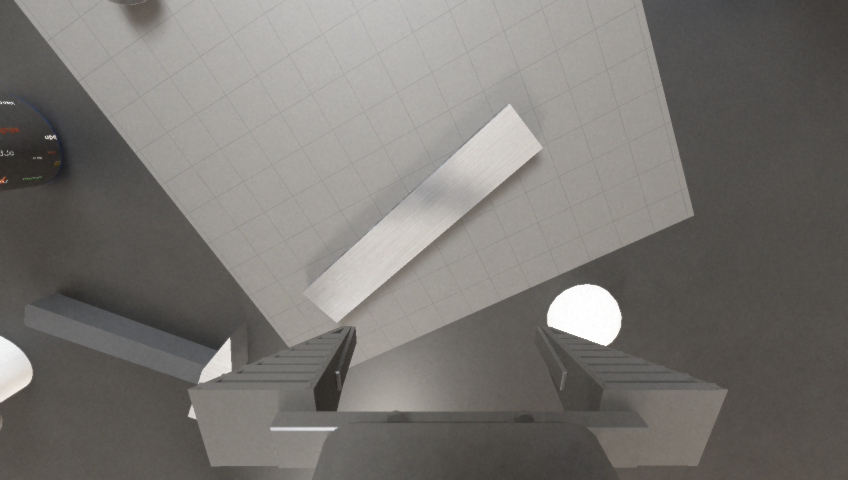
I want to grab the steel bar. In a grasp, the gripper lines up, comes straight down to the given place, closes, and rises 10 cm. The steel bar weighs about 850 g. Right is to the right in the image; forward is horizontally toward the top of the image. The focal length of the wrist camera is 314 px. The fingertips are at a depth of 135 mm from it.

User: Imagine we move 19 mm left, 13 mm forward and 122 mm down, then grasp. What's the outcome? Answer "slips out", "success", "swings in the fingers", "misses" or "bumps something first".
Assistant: slips out
